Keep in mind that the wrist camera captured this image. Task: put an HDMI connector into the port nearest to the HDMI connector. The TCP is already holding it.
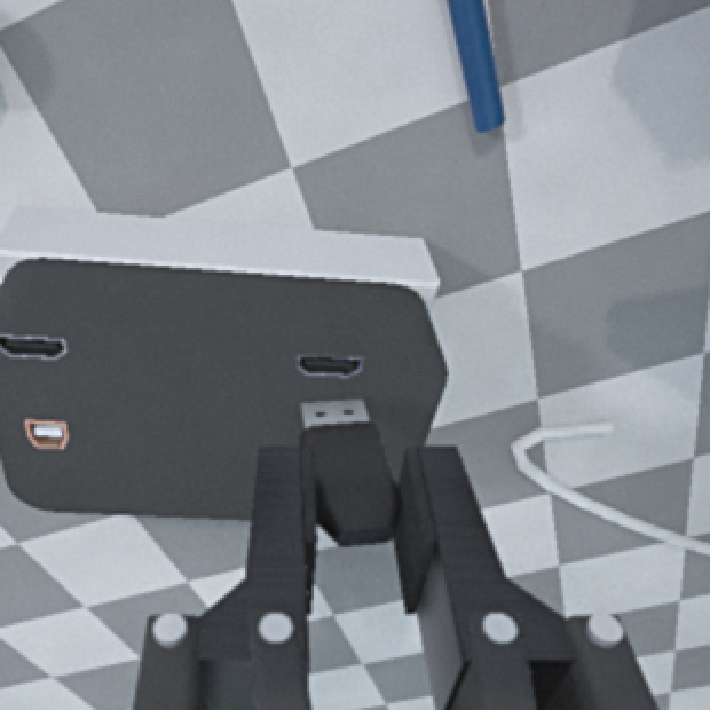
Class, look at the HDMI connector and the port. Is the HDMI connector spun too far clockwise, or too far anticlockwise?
anticlockwise
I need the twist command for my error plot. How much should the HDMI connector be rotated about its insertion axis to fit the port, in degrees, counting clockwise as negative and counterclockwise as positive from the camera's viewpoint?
-6°
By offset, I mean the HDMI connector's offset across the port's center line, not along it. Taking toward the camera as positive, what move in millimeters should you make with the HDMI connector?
4 mm
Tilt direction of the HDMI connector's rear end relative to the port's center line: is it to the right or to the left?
Right
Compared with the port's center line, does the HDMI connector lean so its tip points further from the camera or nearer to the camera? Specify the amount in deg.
Nearer, 1°
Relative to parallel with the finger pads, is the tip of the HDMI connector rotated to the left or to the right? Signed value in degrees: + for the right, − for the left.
-7
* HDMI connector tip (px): (330, 408)
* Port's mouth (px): (329, 365)
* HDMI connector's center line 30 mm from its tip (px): (358, 509)
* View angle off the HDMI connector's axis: 43°
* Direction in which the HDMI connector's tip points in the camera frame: [-0.11, -0.70, 0.71]
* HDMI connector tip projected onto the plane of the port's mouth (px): (326, 381)
